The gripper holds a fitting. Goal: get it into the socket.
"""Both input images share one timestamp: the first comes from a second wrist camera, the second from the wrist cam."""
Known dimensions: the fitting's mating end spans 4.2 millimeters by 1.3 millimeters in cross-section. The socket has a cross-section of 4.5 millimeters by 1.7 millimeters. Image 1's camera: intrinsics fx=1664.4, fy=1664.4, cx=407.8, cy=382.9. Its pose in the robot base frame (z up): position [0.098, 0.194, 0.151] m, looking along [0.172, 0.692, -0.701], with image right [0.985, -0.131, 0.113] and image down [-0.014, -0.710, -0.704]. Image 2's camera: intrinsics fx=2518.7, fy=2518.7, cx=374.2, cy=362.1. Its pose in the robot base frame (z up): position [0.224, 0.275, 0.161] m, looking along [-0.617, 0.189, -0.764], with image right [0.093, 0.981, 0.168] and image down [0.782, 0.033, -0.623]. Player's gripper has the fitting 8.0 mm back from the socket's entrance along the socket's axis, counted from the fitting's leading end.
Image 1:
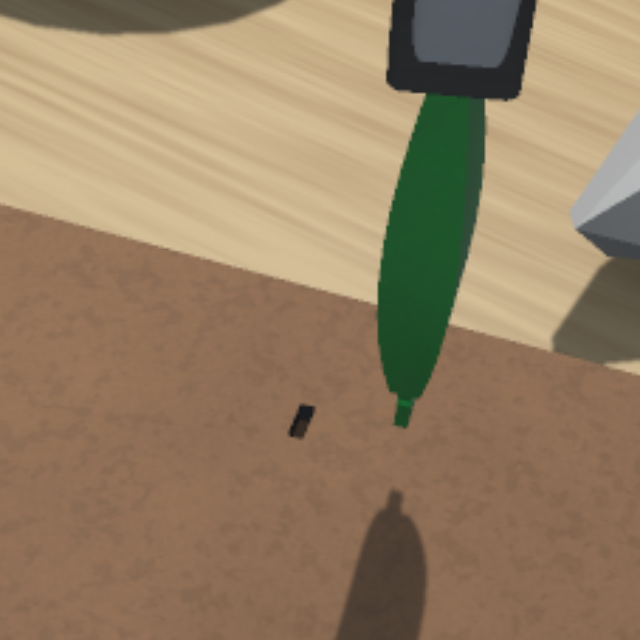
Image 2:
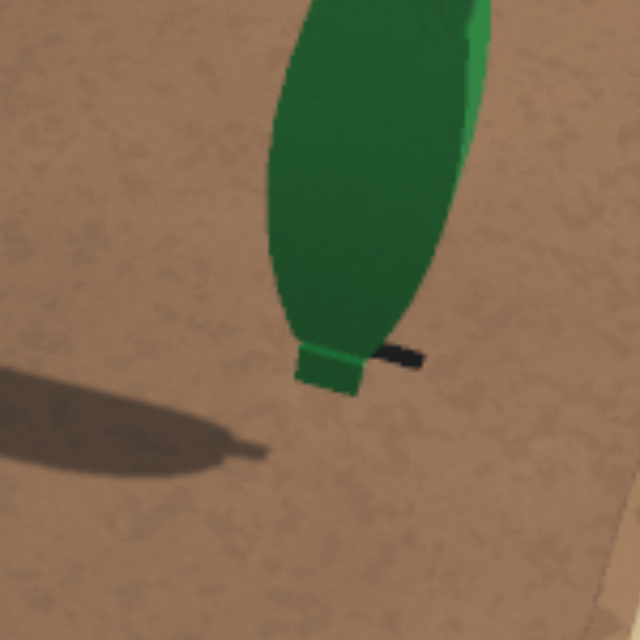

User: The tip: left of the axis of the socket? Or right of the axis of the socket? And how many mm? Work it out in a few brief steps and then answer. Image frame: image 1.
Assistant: Tip at (404, 412), socket at (301, 421)
Gap along the axis ≈ 8.0 mm
Pushed straight in, it lands at (397, 463)
Its miss has a component of 99.8 px right
Scale that way ≈ 9.95 px/mm
Offset = 99.8 / 9.95 = 10.0 mm
Final answer: 10.0 mm right

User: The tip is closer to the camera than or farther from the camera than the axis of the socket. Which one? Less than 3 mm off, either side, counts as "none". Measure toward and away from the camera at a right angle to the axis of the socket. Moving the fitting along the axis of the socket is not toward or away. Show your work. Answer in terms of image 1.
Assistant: Image 1: tip at (404, 412), socket at (301, 421)
Image 2: tip at (327, 381), socket at (392, 353)
Let g be the gap along the axis, d the offset away from image 1's camera, and s the offset to the right in image 1
s ≈ 10.0 mm
In image 1 it looks 1.5 mm out along the axis: 0.63 g + 0.77 d - 0.04 s = 1.5
In image 2 it looks -3.8 mm across the axis (right is positive): 1.0 d + 0.03 s = -3.8
Solving: g = 8.0 mm, d = -4.1 mm
Final answer: closer

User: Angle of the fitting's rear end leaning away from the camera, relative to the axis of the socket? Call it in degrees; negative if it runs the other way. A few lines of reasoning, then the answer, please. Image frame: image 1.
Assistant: Tip at (404, 412)
30 mm back along its center line: (440, 171)
If it were straight, that would be at (437, 181)
The difference has a component of 10.7 px farther from the camera
At about 8.15 px/mm, that's 10.7 / 8.15 = 1.3 mm
Its rear end leans asin(1.3 / 30) = 2° that way, so its tip points closer to the camera
Final answer: +2

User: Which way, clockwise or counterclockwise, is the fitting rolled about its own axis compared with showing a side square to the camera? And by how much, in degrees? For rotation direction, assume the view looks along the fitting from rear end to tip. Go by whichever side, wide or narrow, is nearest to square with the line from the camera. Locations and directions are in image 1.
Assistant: 6° clockwise
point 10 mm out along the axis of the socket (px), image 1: (306, 356)
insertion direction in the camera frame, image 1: [-0.09, 0.65, 0.76]
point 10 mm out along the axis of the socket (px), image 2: (406, 254)
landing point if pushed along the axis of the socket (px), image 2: (318, 459)
